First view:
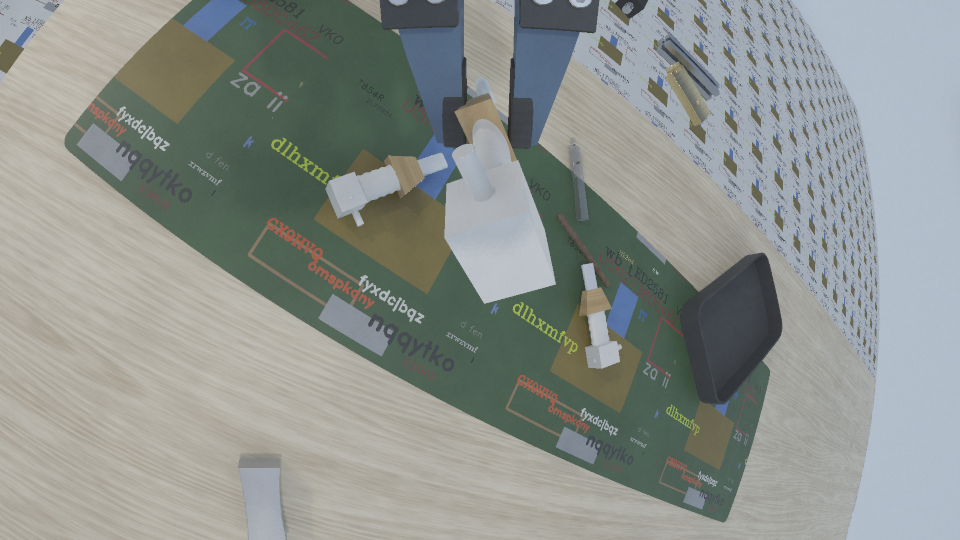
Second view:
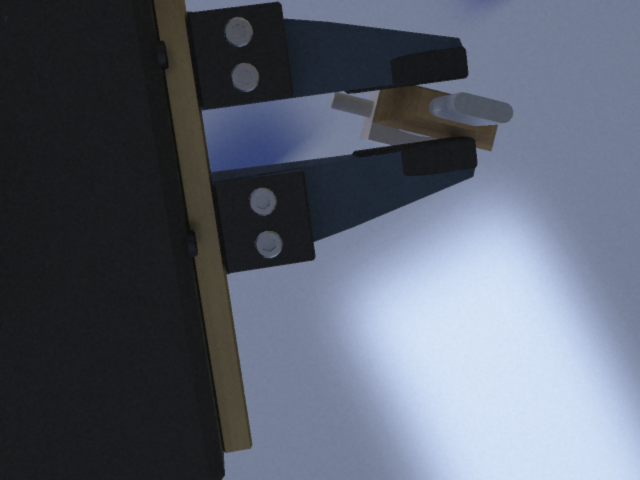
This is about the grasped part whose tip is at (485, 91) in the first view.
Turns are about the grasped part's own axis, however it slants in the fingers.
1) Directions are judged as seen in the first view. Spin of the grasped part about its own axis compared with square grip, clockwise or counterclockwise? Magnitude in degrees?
counterclockwise, 21°
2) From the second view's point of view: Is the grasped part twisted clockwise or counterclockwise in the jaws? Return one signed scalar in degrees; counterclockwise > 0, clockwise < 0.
-21
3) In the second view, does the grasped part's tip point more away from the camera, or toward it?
toward
